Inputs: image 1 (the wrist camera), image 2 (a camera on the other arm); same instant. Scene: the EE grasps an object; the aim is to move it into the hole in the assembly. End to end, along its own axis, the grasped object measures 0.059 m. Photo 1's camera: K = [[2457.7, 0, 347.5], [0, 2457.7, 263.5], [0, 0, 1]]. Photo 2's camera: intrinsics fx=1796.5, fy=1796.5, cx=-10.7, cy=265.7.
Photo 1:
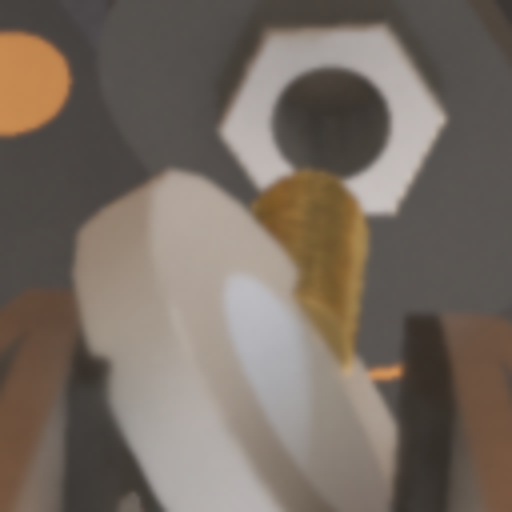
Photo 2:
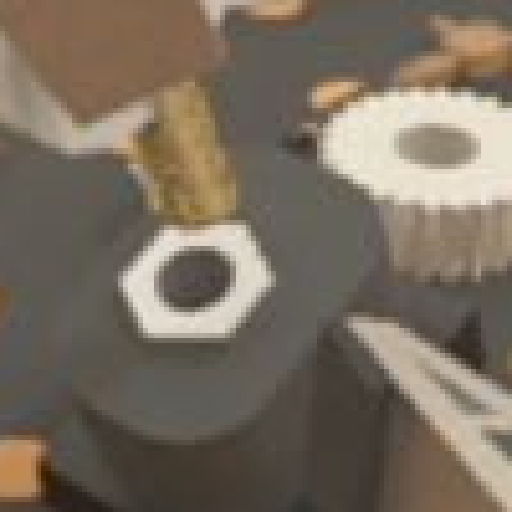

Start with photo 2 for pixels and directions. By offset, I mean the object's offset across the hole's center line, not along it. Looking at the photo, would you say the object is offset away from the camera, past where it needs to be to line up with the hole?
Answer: No

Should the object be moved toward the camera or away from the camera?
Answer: away from the camera

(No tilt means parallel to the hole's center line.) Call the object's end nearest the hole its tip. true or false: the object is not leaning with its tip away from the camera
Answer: false

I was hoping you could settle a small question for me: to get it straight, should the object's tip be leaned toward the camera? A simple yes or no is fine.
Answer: Yes

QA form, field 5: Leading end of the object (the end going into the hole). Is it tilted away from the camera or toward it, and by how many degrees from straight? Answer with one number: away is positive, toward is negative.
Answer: 3°

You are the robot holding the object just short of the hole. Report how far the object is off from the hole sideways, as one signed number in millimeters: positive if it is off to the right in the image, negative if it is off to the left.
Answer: +4 mm
